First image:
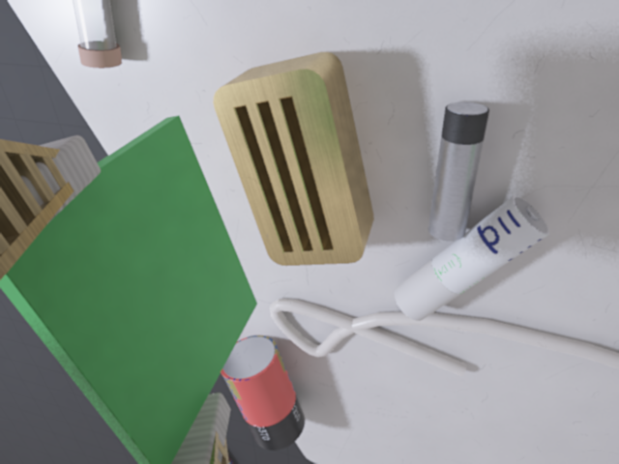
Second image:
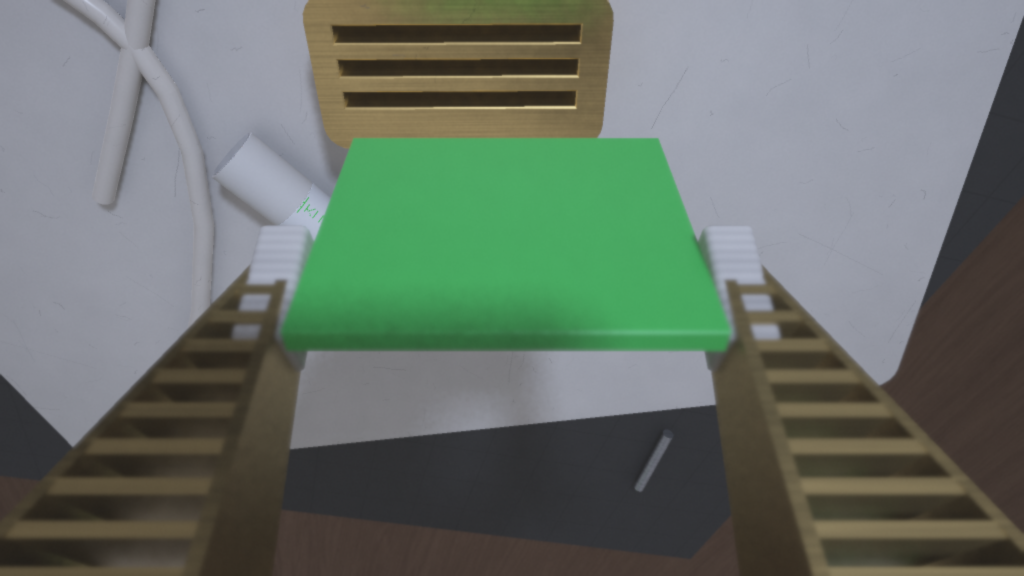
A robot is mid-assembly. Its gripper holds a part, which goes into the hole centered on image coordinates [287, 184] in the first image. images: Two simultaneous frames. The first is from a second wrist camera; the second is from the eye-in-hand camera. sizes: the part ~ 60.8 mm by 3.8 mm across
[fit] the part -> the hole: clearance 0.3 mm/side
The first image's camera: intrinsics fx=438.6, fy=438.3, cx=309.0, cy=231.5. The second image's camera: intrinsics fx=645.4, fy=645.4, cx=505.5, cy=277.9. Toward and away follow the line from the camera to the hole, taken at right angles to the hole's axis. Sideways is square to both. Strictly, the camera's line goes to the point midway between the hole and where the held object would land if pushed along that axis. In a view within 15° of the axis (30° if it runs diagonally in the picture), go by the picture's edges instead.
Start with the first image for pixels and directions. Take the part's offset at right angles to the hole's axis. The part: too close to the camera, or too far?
Too close

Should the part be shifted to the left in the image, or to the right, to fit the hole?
It should be shifted to the right.
